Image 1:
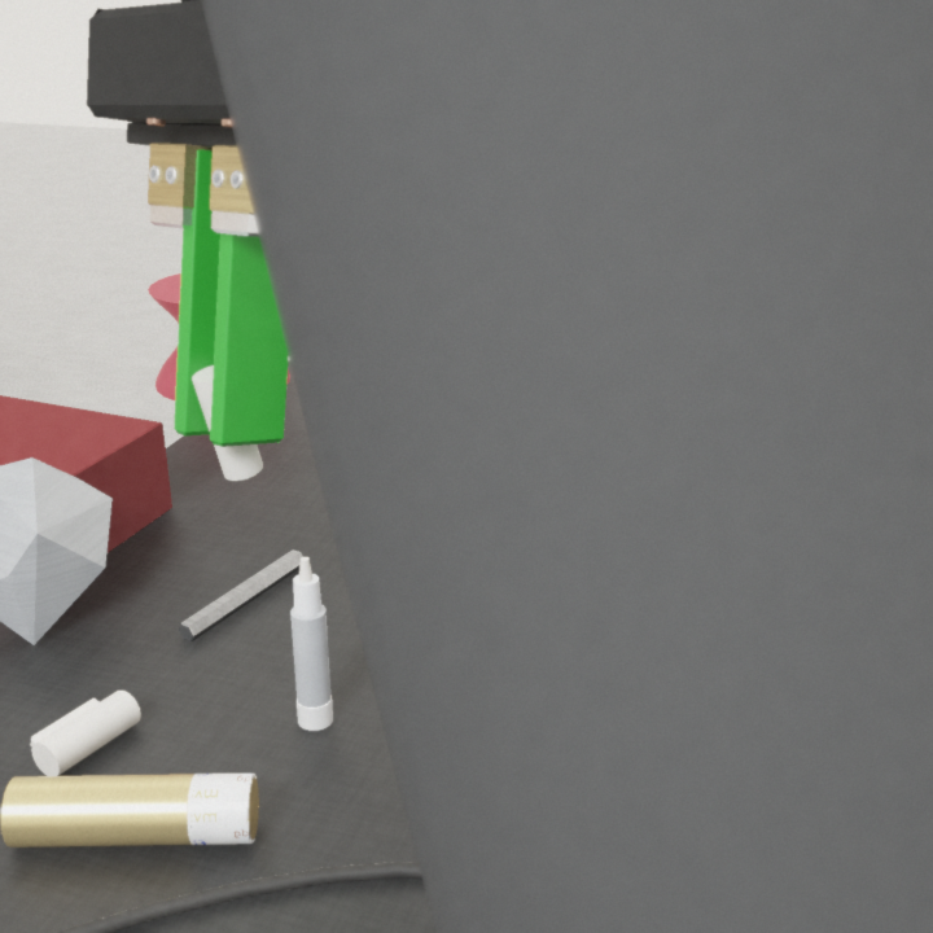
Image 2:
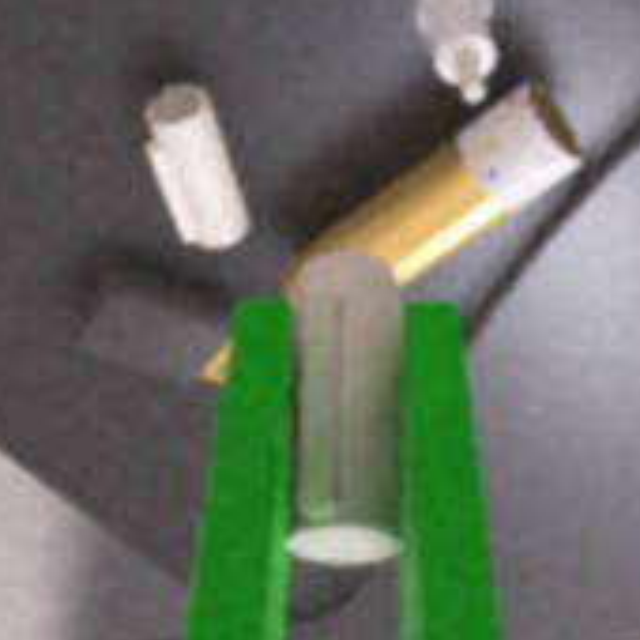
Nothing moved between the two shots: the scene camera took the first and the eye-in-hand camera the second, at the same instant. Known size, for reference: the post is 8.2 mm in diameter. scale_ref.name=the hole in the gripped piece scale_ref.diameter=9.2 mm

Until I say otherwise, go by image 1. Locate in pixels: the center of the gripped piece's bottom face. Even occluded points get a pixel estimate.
[244, 471]

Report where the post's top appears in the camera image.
[304, 558]

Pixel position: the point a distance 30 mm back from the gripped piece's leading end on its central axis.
[214, 378]

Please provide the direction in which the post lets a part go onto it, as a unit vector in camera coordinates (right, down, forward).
[0.01, 0.91, 0.41]

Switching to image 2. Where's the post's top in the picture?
[474, 93]

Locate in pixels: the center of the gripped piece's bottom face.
[347, 278]

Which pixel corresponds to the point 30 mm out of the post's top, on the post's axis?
[518, 268]

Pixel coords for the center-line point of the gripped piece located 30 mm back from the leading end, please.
[344, 530]

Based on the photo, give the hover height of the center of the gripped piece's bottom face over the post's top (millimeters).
25 mm

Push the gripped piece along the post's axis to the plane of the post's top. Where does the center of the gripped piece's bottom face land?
[330, 137]

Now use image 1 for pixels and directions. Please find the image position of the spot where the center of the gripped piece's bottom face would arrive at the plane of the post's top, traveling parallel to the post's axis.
[250, 546]

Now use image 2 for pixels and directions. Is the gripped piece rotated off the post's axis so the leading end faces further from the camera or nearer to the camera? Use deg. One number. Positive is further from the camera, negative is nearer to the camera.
-9

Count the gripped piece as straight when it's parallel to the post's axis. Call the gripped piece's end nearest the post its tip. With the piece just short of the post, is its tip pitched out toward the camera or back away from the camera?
Out toward the camera

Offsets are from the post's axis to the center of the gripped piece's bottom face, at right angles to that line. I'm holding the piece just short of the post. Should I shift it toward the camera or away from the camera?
I should shift it toward the camera.

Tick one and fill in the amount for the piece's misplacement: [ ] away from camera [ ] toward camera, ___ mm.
Away from camera, 2 mm

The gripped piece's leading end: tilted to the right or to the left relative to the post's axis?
Right

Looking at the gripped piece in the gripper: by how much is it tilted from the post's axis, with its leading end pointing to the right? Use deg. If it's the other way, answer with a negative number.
+7

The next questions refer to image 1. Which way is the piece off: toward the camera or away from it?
Away from the camera, 11 mm.
